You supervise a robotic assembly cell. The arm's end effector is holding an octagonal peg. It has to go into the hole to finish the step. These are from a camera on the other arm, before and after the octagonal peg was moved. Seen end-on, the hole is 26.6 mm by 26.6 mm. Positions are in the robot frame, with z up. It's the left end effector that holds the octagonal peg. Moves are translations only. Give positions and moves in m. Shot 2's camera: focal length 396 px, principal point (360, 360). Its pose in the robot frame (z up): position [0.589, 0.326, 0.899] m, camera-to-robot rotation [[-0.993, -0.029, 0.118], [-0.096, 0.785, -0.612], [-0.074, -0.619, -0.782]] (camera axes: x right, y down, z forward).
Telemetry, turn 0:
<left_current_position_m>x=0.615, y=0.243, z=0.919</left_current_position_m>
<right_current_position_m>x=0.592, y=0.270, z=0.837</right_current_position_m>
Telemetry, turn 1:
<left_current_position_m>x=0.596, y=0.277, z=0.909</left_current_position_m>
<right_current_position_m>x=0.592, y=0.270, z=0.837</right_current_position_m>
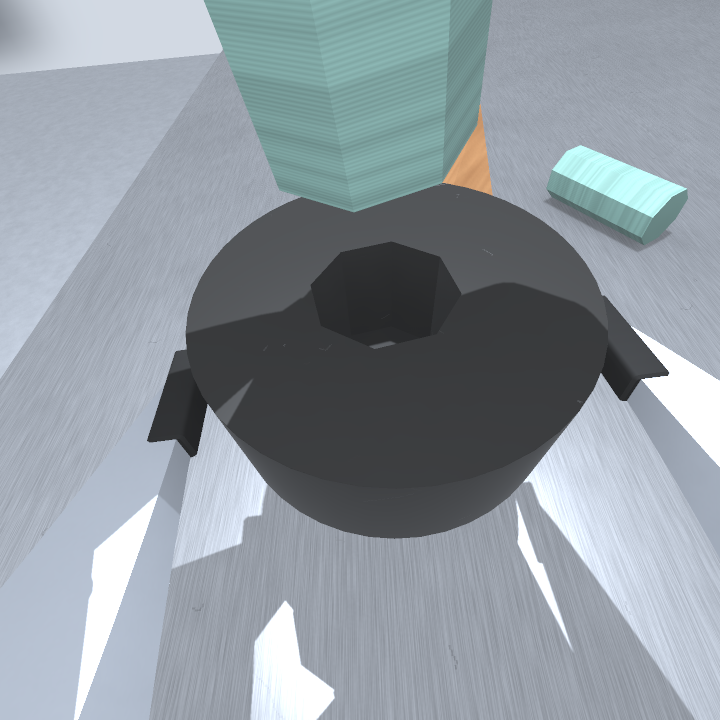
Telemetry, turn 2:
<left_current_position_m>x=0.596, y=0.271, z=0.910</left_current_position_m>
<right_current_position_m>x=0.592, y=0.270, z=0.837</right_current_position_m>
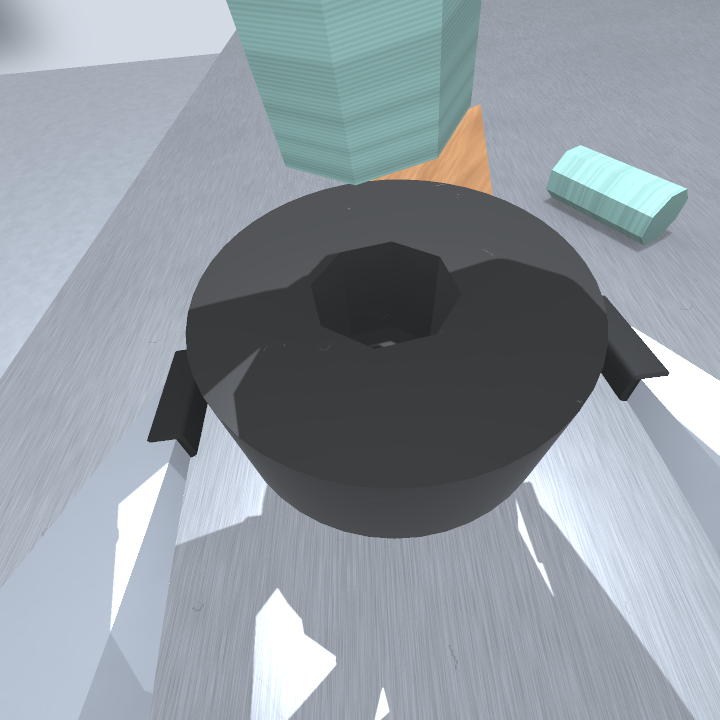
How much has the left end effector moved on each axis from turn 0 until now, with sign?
x=-0.019, y=0.028, z=-0.009
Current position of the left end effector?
x=0.596, y=0.271, z=0.910
